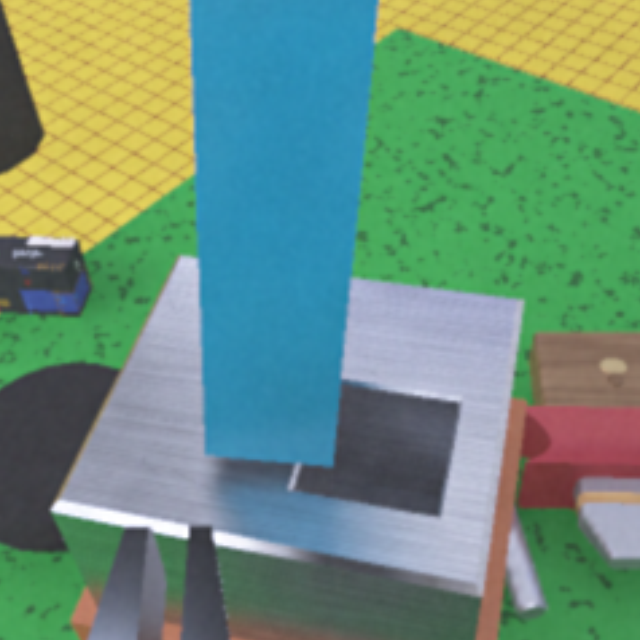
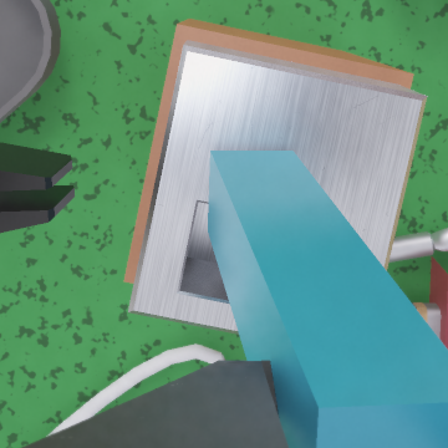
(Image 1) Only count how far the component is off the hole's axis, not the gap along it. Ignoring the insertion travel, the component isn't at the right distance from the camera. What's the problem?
It's too far from the camera.
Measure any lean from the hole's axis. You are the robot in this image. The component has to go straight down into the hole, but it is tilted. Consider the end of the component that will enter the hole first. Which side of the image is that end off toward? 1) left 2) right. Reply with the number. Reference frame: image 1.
1
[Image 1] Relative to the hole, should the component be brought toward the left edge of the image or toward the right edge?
It should be brought toward the right edge.
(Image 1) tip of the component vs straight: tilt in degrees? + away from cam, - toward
-6°
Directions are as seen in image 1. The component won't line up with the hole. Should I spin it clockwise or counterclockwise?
Spin it 10° clockwise.
